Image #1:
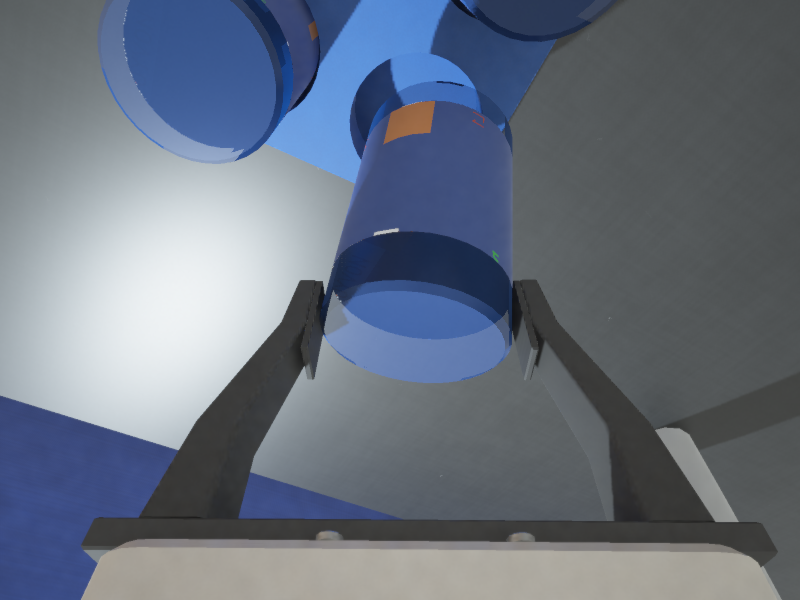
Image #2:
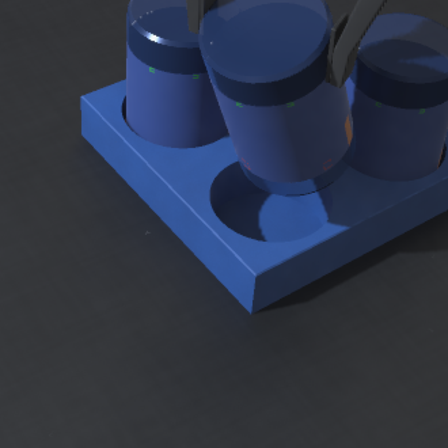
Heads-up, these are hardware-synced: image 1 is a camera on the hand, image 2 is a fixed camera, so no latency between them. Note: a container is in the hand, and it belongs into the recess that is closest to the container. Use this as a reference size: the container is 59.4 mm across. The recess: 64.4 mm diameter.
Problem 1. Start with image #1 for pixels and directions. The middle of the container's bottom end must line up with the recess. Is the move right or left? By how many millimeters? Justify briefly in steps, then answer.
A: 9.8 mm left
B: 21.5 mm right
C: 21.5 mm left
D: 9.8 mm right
Leading end at x=439, y=145, recess at x=416, y=126
Gap along the axis ≈ 36.9 mm
Pushed straight in, it lands at x=435, y=120
Its miss has a component of 20.3 px right
Scale that way ≈ 2.08 px/mm
Offset = 20.3 / 2.08 = 9.8 mm
Final answer: A
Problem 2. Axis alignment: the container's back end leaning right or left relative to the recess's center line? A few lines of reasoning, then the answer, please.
Leading end at x=439, y=145
50 mm back along its center line: x=427, y=234
If it were straight, that would be at x=447, y=195
The difference has a component of 23.3 px left
At about 2.9 px/mm, that's 23.3 / 2.9 = 8.0 mm
Its back end leans asin(8.0 / 50) = 9° that way, so its leading end points right
Final answer: left
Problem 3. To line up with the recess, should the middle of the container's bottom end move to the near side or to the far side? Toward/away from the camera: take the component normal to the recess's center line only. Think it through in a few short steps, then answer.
Image #1: leading end at x=439, y=145, recess at x=416, y=126
Image #2: leading end at x=297, y=148, recess at x=271, y=197
Let g be the gap along the axis, d the offset away from image #1's camera, and s the offset to the right in image #1
s ≈ 9.7 mm
In image #1 it looks 7.9 mm out along the axis: 0.28 g + 0.96 d - 0.07 s = 7.9
In image #2 it looks 26.2 mm out along the axis: 0.72 g - 0.67 d - 0.18 s = 26.2
Solving: g = 37.1 mm, d = -1.9 mm
Final answer: far side
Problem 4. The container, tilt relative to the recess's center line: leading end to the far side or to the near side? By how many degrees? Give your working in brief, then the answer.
Leading end at x=439, y=145
50 mm back along its center line: x=427, y=234
If it were straight, that would be at x=447, y=195
The difference has a component of 40.2 px to the far side
At about 2.62 px/mm, that's 40.2 / 2.62 = 15.3 mm
Its back end leans asin(15.3 / 50) = 18° that way, so its leading end points to the near side
Final answer: near side, 18°
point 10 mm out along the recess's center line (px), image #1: x=416, y=133
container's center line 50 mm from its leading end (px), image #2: x=281, y=88
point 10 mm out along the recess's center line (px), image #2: x=273, y=183
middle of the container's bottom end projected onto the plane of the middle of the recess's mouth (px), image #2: x=290, y=200
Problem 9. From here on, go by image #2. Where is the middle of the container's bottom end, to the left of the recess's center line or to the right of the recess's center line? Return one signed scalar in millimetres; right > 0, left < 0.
9.9
